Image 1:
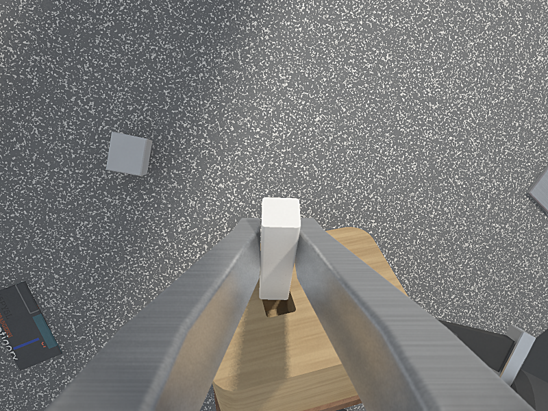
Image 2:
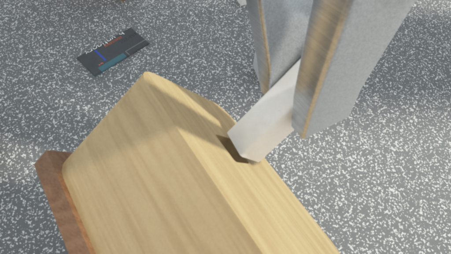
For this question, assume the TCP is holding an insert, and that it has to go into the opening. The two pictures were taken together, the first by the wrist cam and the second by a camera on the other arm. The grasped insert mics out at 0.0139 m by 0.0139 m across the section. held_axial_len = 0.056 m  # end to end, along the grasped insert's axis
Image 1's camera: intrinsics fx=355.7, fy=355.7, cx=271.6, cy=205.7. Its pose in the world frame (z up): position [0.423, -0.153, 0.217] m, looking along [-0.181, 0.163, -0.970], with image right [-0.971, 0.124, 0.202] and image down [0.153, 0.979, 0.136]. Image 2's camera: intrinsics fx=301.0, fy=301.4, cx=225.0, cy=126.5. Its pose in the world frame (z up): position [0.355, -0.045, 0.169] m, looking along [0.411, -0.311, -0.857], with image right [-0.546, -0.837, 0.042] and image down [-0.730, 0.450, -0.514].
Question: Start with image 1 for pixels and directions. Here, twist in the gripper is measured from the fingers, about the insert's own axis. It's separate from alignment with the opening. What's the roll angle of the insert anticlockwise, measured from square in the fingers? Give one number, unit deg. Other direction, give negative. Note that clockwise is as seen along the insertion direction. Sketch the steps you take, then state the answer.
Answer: Across its tip, its midline runs from (259, 285) to (288, 286)
Square in the fingers, that would run from (259, 285) to (288, 286)
So it's rolled about 0°
So: 0
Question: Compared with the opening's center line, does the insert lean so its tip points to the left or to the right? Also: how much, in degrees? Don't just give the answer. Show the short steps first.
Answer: Tip at (273, 286)
50 mm back along its center line: (279, 222)
If it were straight, that would be at (274, 213)
The difference has a component of 5.7 px to the right
At about 2.61 px/mm, that's 5.7 / 2.61 = 2.2 mm
Its back end leans asin(2.2 / 50) = 3° that way, so its tip points to the left
So: 3° left
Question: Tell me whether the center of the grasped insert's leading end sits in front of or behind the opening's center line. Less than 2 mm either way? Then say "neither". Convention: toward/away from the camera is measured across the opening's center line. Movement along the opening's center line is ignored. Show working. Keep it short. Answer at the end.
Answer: Image 1: tip at (273, 286), opening at (277, 301)
Image 2: tip at (243, 147), opening at (232, 149)
Let g be the gap along the axis, d the offset away from image 1's camera, and s the offset to the right in image 1
s ≈ -2.1 mm
In image 1 it looks 7.0 mm out along the axis: 0.52 g + 0.86 d + 0.01 s = 7.0
In image 2 it looks 3.9 mm out along the axis: 0.96 g + 0.21 d - 0.15 s = 3.9
Solving: g = 2.2 mm, d = 6.8 mm
So: behind
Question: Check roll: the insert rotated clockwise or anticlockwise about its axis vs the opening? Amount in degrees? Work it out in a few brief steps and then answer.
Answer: Across its tip, its midline runs from (259, 285) to (288, 286)
Matched to the opening, that would run from (259, 289) to (287, 283)
So it's rolled about 14° clockwise
So: 14° clockwise
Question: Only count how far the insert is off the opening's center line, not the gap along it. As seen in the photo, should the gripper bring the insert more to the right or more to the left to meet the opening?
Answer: It should bring it more to the right.
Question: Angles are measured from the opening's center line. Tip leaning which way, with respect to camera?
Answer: Away from the camera.
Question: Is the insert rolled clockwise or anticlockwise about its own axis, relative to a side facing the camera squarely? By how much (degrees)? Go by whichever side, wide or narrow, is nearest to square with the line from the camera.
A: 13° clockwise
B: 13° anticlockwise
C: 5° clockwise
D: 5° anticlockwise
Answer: D
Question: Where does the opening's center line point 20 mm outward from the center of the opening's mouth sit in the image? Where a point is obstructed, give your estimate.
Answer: (278, 276)
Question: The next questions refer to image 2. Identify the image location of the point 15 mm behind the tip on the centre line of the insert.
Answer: (268, 123)
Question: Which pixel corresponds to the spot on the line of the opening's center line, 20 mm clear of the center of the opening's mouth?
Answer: (269, 115)
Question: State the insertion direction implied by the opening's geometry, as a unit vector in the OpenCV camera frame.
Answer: [-0.70, 0.67, 0.23]
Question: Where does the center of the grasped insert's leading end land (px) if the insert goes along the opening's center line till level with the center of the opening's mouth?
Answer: (239, 150)
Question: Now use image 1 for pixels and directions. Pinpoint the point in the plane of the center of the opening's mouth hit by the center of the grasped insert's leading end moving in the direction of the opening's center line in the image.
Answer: (273, 288)
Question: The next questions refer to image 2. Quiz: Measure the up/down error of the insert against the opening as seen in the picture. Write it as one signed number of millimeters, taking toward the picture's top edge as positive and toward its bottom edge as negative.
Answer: -2.3 mm
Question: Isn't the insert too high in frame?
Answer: No
